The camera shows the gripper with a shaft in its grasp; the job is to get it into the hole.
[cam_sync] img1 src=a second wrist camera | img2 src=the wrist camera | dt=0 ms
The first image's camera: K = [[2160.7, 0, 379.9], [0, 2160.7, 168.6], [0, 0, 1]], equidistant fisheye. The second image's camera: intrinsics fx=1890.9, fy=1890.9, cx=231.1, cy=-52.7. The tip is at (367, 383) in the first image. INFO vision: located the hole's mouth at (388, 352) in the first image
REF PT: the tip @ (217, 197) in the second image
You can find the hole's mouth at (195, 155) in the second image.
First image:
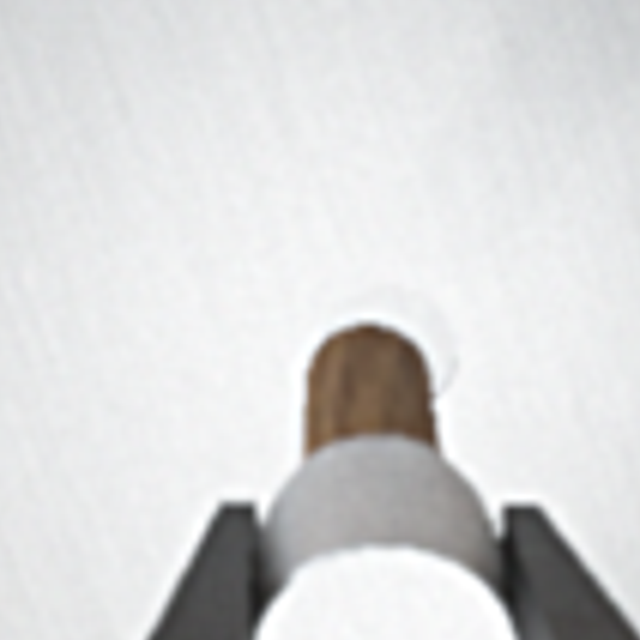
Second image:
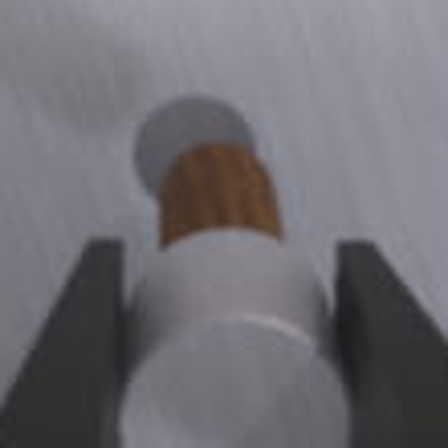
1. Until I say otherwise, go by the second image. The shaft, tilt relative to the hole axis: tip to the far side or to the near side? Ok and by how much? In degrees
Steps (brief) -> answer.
Tip at (217, 197)
50 mm back along its center line: (229, 349)
If it were straight, that would be at (228, 357)
The difference has a component of 8.3 px to the near side
At about 9.54 px/mm, that's 8.3 / 9.54 = 0.9 mm
Its tail end leans asin(0.9 / 50) = 1° that way, so its tip points to the far side
So: far side, 1°

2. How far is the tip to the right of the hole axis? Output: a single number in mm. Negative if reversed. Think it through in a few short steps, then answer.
Tip at (217, 197), hole at (195, 155)
Gap along the axis ≈ 14.7 mm
Pushed straight in, it lands at (215, 162)
Its miss has a component of 20.0 px right
Scale that way ≈ 7.56 px/mm
Offset = 20.0 / 7.56 = 2.6 mm
So: 2.6

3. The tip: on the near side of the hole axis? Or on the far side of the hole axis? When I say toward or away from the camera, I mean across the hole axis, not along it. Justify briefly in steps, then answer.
The second image: tip at (217, 197), hole at (195, 155)
The first image: tip at (367, 383), hole at (388, 352)
Let g be the gap along the axis, d the offset away from the second image's camera, and s the offset to the right in the second image
s ≈ 2.6 mm
In the second image it looks 5.3 mm out along the axis: 0.29 g + 0.96 d - 0.02 s = 5.3
In the first image it looks 3.2 mm out along the axis: 0.3 g - 0.95 d - 0.05 s = 3.2
Solving: g = 14.7 mm, d = 1.1 mm
So: far side

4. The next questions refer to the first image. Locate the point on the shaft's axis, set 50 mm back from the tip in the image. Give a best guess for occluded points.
(379, 571)

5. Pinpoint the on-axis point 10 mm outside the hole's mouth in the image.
(391, 378)

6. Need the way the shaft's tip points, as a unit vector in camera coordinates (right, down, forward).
[-0.03, -0.23, 0.97]

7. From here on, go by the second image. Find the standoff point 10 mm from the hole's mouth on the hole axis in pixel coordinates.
(195, 178)

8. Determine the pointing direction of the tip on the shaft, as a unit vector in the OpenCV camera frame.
[-0.03, -0.17, 0.99]

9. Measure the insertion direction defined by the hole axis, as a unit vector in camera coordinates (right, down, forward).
[-0.03, -0.19, 0.98]

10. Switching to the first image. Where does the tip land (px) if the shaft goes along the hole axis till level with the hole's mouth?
(365, 344)

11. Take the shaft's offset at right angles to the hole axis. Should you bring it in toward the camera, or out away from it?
Out away from it

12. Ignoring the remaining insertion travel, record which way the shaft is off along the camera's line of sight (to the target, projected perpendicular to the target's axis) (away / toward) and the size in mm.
Toward, 1.2 mm
